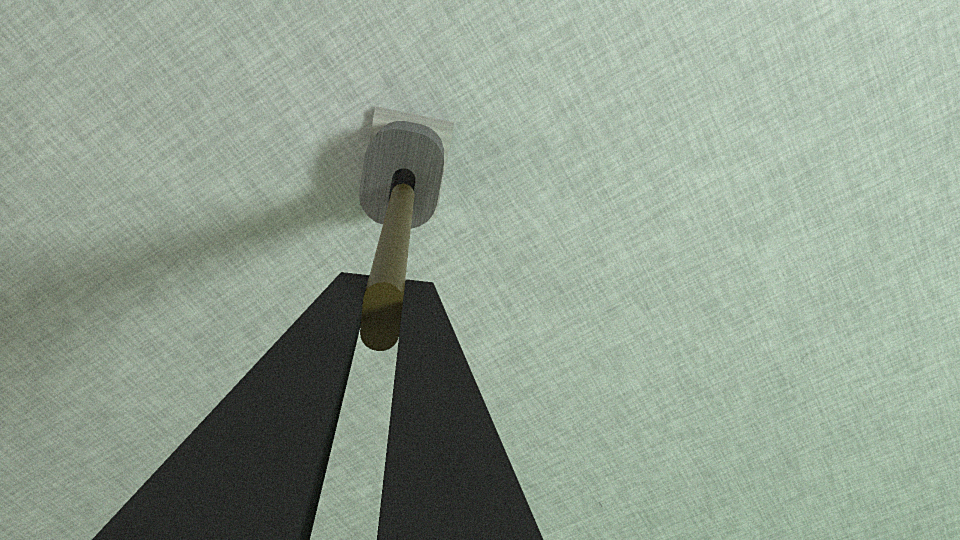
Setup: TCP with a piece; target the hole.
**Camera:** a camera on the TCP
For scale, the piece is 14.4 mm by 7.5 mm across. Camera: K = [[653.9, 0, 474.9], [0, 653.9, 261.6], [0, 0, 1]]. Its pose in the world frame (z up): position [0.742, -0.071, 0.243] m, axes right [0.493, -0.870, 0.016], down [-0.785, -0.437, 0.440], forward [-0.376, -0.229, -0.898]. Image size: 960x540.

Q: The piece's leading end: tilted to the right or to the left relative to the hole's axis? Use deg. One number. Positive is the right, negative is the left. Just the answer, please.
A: -1
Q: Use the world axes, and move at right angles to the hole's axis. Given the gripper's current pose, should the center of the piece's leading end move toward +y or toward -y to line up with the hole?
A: +y
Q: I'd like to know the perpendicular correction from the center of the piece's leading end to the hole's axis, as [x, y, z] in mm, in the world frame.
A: [3.7, 2.1, -0.6]
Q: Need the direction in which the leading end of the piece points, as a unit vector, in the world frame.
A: [-0.14, -0.02, -0.99]
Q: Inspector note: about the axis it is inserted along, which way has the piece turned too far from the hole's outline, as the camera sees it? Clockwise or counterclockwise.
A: counterclockwise
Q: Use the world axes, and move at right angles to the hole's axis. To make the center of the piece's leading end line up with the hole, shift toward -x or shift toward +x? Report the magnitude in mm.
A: +x, 4 mm
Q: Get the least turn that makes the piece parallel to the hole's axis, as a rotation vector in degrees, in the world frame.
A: [-1, 0, 0]
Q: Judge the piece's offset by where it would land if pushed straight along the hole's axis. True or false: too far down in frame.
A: True
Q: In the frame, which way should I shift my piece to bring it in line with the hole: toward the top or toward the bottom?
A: top
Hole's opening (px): (402, 190)
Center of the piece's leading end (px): (401, 205)
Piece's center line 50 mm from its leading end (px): (393, 249)
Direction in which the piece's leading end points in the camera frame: [-0.07, -0.31, 0.95]
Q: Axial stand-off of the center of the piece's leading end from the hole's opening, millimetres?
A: Hard to tell when looking along the axis: probably 0 to 8 mm. A look from the side would settle it.
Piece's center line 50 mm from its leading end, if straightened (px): (389, 248)
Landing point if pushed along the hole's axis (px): (402, 202)
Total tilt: 1 deg
